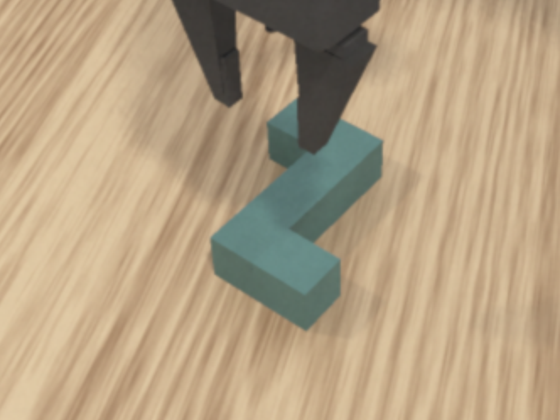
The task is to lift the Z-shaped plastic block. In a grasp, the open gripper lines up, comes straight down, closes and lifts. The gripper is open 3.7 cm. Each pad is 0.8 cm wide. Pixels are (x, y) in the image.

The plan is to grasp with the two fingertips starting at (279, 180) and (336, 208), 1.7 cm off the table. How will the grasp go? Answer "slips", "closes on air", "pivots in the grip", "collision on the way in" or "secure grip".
secure grip
